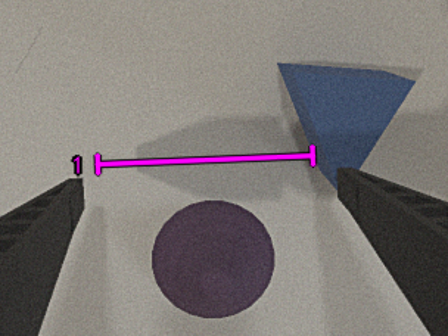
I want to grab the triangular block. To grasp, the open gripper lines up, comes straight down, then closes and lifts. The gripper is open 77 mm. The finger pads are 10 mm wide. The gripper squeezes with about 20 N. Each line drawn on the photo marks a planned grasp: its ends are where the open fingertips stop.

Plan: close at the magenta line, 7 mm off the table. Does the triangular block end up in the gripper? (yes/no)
no
